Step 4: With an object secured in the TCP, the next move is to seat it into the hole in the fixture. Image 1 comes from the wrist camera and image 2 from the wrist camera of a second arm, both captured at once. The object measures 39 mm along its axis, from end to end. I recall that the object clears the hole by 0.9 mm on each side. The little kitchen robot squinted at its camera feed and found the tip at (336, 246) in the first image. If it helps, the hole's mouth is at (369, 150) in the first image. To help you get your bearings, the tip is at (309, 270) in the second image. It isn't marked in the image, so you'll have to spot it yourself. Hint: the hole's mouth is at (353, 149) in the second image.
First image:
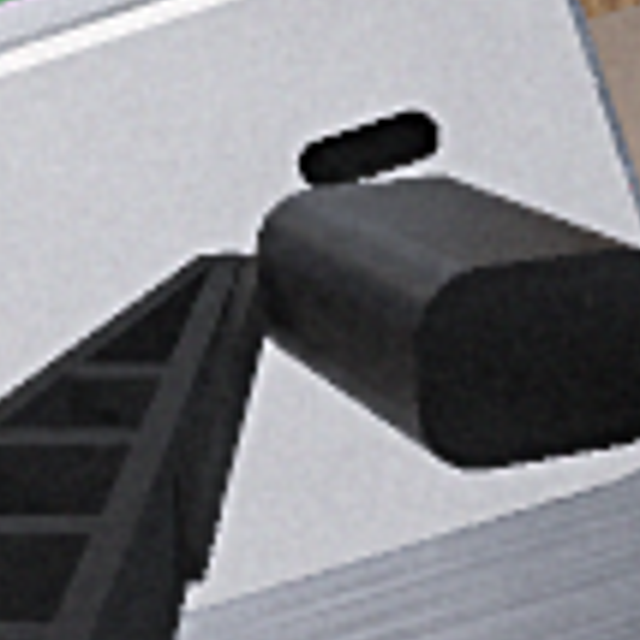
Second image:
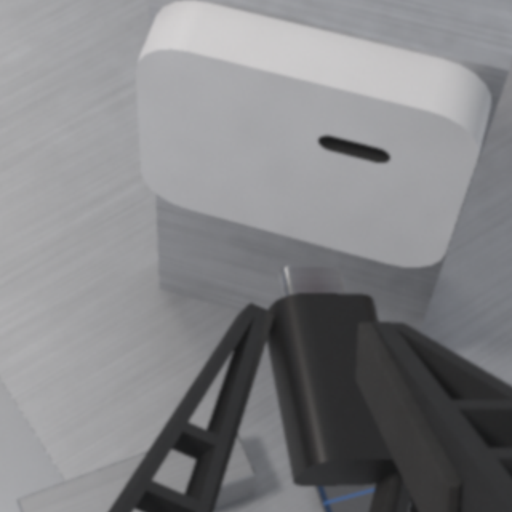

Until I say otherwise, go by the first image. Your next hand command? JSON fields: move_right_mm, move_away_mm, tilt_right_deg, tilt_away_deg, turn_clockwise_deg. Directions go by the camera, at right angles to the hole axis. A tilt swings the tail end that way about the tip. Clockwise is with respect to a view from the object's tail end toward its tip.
{"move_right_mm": 1.6, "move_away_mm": -0.1, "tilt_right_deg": -23, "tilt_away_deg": 11, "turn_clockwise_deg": -19}

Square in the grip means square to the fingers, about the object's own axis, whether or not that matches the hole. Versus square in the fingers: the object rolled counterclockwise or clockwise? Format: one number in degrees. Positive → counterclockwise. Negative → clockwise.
2
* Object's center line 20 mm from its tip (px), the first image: (434, 296)
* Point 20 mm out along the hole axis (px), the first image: (360, 214)
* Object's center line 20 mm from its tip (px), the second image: (330, 369)
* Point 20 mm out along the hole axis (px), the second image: (328, 234)
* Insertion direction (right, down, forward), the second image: [0.33, -0.81, 0.48]
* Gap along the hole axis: 28.9 mm
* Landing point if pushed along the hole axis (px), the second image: (346, 145)
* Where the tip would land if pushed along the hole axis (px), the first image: (352, 149)

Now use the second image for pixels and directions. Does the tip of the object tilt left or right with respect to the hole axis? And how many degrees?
Left, 26°

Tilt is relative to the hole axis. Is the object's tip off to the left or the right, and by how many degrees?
The left, 26°
